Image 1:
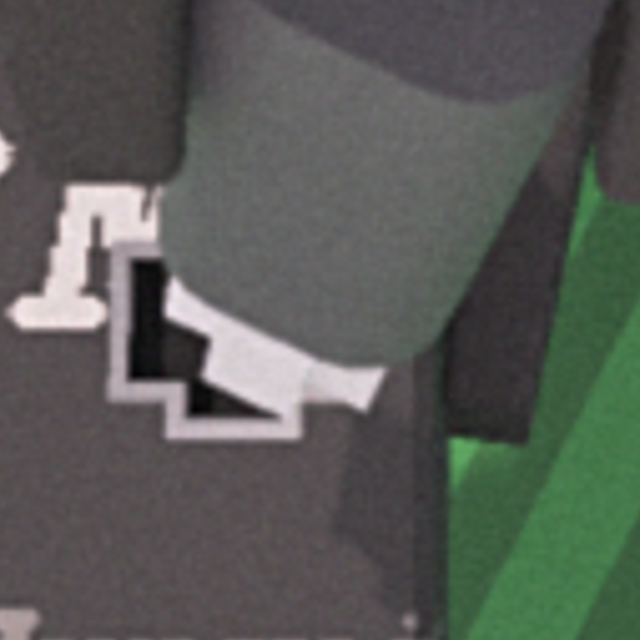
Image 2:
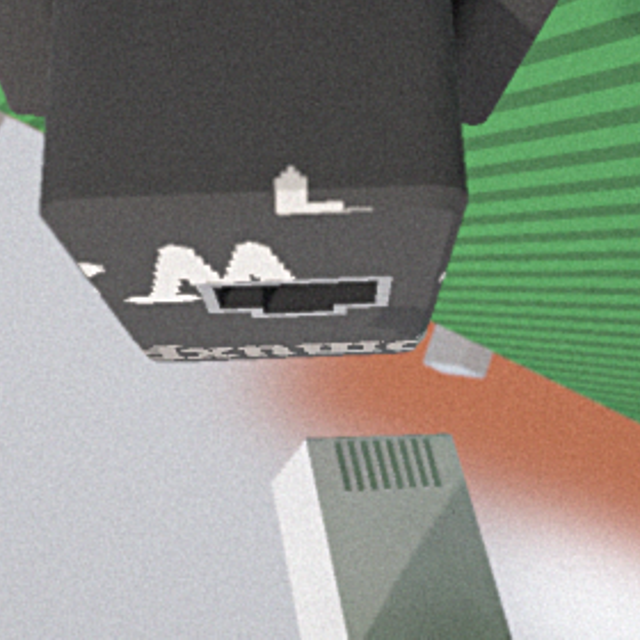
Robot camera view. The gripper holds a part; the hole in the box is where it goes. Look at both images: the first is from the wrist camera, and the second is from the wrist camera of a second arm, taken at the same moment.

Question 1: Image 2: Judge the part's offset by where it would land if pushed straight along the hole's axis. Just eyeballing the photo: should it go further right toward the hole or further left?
It should go further left.

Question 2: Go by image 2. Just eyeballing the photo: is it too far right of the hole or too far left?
It's too far right.

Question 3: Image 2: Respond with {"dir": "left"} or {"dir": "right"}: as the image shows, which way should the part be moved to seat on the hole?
{"dir": "left"}

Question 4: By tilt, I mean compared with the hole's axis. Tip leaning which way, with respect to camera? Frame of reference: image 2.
Away from the camera.

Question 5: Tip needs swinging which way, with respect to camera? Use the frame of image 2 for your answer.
Toward the camera.

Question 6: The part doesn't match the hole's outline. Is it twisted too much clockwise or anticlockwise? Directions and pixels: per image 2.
clockwise

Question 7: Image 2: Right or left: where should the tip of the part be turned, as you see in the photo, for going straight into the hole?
right
